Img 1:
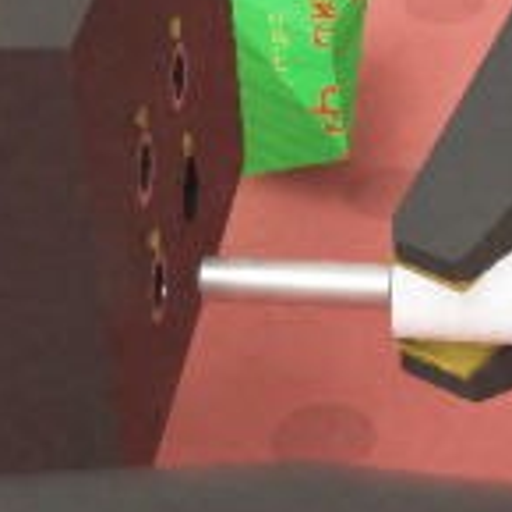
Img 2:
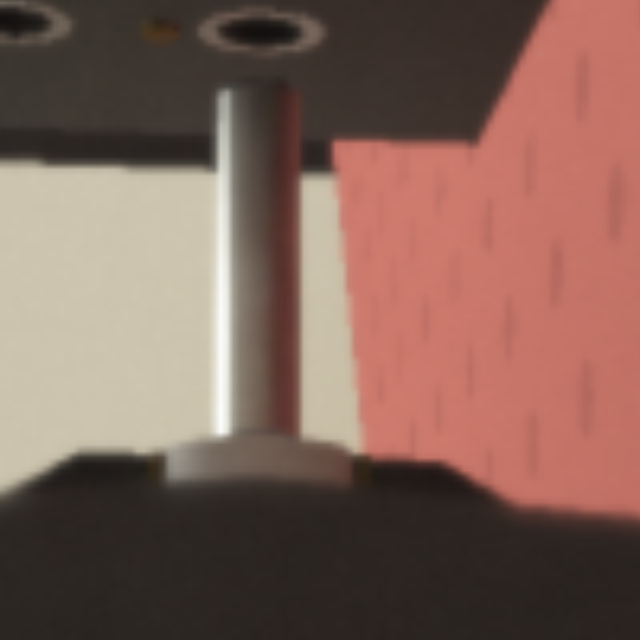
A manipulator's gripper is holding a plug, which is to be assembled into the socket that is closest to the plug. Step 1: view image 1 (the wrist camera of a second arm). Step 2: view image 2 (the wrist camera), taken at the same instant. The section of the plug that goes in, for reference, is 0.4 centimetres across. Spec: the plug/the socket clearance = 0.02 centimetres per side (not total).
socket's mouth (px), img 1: (158, 286)
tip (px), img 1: (197, 277)
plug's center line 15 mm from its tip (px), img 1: (364, 286)
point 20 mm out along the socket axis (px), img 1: (380, 295)
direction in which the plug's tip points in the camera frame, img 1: [-0.99, -0.03, 0.16]
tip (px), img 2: (260, 85)
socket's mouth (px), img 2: (260, 31)
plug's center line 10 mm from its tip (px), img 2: (259, 284)
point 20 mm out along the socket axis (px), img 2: (251, 429)
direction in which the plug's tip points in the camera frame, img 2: [0.01, -0.95, 0.32]
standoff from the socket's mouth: 3.3 mm
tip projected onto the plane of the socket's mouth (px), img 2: (262, 21)
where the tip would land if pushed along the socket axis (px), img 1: (161, 276)
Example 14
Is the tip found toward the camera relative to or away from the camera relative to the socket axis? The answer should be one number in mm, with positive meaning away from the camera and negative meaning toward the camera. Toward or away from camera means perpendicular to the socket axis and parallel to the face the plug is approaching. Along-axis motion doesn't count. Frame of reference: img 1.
+1.2
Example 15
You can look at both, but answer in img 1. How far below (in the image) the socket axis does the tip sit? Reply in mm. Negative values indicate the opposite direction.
-0.9
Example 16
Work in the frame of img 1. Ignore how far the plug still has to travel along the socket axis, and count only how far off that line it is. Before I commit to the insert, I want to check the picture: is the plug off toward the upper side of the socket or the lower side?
It's off toward the upper side in the picture.
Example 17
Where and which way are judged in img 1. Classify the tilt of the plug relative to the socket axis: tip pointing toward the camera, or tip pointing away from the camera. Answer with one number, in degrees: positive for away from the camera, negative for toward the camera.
-1
